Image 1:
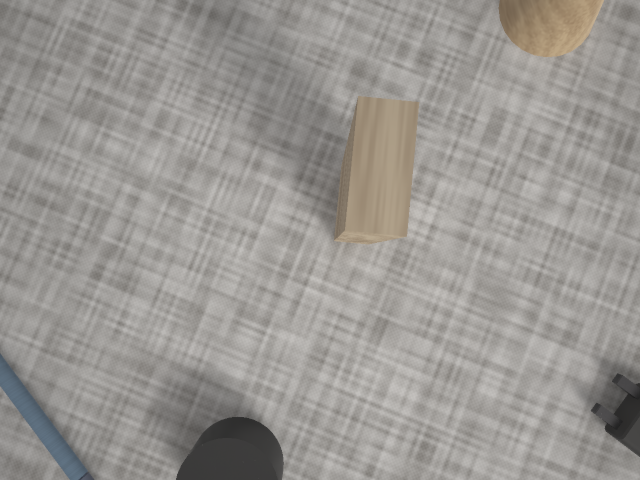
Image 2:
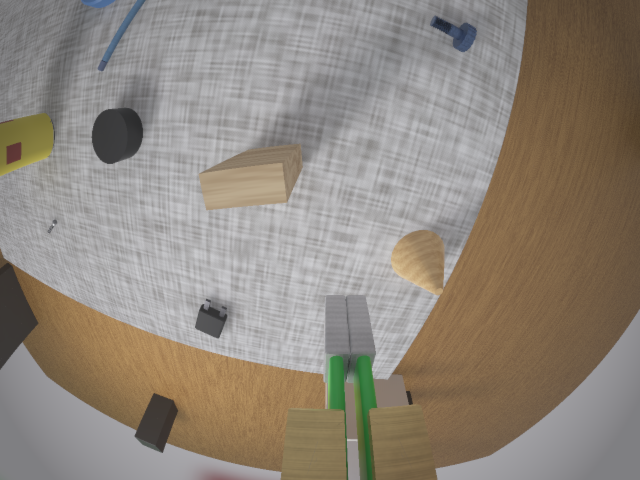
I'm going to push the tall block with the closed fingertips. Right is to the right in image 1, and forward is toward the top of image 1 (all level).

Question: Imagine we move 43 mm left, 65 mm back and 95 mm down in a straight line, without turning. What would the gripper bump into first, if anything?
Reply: The tall block
